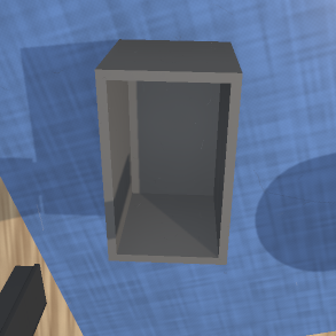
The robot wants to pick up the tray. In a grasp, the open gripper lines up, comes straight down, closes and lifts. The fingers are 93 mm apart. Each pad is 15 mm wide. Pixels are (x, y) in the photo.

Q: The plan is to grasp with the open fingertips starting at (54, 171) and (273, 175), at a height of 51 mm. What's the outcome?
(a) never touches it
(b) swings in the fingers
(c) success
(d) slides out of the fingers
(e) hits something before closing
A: c
